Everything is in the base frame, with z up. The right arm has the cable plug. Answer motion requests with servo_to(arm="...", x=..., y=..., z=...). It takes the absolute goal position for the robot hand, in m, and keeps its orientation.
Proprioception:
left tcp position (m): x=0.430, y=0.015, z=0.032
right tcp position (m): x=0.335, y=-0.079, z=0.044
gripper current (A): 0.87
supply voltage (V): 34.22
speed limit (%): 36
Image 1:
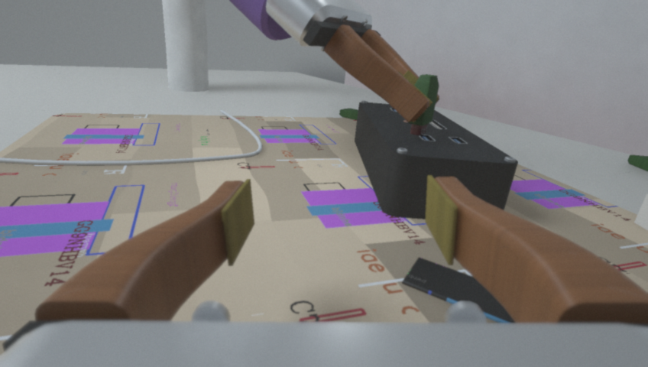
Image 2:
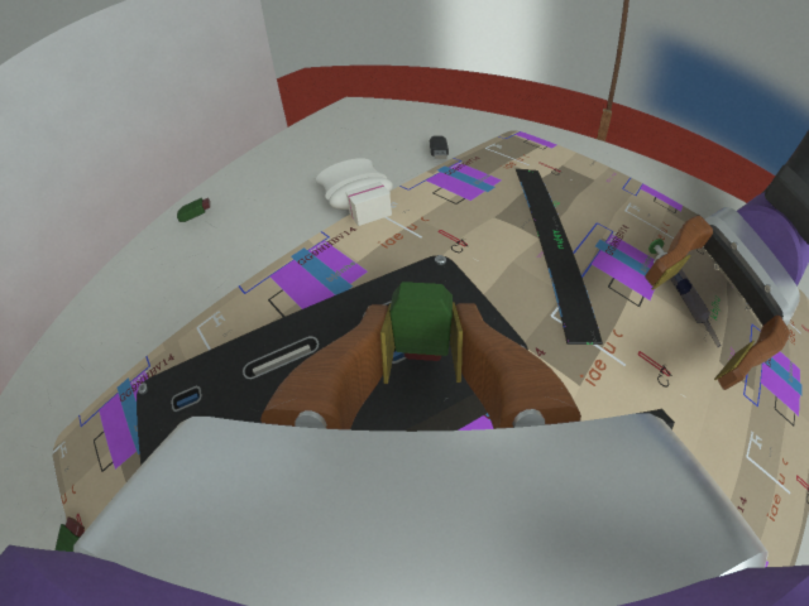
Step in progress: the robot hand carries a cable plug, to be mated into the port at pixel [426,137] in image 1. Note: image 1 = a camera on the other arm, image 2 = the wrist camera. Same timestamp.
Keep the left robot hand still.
servo_to(arm="left", x=0.430, y=0.015, z=0.032)
